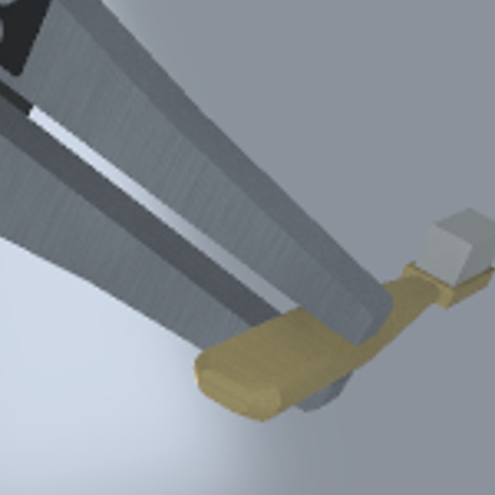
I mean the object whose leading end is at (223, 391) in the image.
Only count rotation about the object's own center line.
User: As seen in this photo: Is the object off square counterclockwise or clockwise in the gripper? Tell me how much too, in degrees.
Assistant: Counterclockwise, 8°
